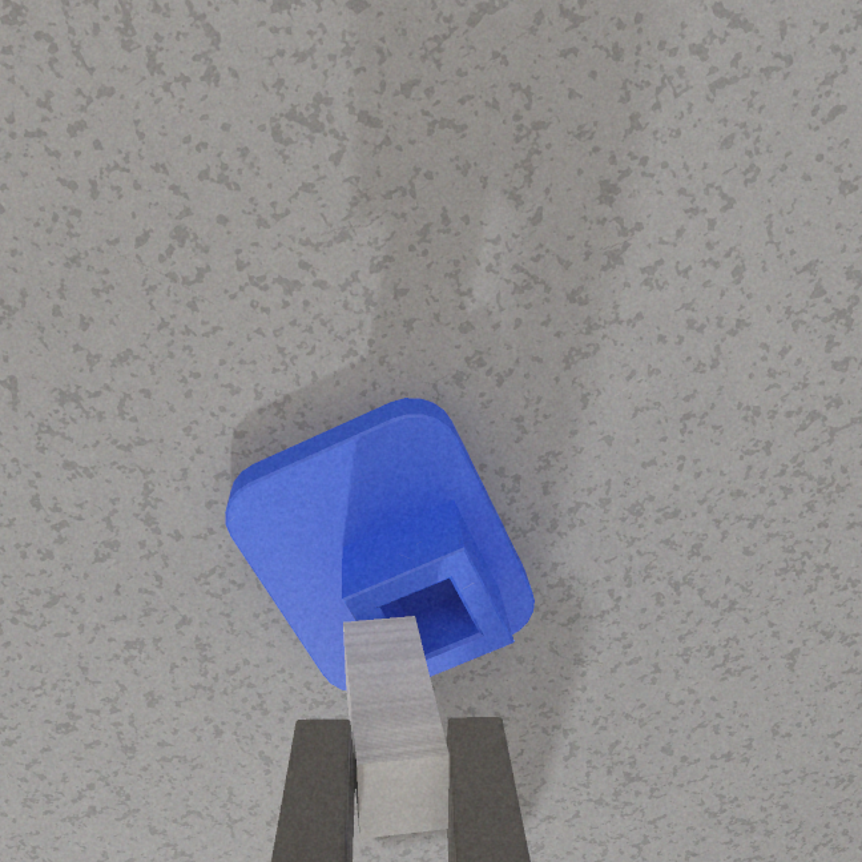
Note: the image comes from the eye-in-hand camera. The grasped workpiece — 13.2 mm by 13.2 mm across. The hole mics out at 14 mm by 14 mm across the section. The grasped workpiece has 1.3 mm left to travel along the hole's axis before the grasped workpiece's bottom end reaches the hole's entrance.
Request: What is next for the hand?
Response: Swing the grasped workpiece's rear end 4 degrees left and 6 degrees farther from the camera, pivoting on its tip. Twist it 24 degrees counterclockwise, as seen from its rear end. Move the grasped workpiece 9.8 mm right and 4.0 mm closer to the camera. Then guide it straight in.

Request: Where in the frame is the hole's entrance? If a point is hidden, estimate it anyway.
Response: (430, 622)

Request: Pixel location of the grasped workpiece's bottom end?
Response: (380, 650)

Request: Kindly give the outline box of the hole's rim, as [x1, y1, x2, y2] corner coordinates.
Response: [379, 580, 479, 662]

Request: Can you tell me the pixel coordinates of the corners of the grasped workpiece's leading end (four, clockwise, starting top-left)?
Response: (343, 622), (414, 616), (415, 677), (345, 683)

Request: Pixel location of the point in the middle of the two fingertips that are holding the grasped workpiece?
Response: (399, 748)

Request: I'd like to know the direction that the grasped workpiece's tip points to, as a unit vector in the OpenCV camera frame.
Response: [-0.12, -0.29, 0.95]

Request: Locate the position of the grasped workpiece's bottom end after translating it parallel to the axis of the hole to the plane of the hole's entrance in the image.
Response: (379, 645)

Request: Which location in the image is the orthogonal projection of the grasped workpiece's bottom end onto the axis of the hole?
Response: (431, 627)
